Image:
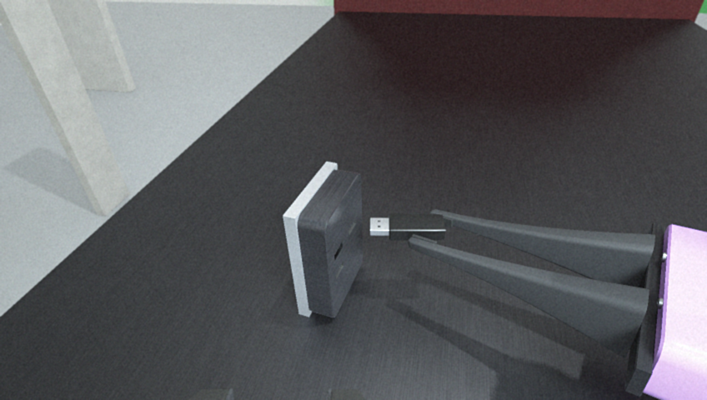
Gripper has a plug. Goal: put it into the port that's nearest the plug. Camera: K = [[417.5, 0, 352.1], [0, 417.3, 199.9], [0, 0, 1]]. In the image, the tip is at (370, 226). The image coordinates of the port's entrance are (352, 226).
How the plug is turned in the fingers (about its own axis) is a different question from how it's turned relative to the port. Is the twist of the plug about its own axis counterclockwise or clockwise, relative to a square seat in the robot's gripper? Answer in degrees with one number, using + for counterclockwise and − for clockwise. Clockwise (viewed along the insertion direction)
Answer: 1
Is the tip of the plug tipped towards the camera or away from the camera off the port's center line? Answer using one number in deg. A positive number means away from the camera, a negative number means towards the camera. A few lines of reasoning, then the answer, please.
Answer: If it were straight, the plug would be seen about 76° from end-on
It's seen about 88° from end-on
Its tail end leans 88 - 76 = 12° away from the camera, so its tip points towards the camera
So: -12
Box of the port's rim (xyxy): [348, 218, 355, 235]
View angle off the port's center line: 73 degrees
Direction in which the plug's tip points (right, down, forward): [-1.00, 0.00, 0.07]
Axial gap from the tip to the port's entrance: 12.0 mm
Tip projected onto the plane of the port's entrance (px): (352, 222)
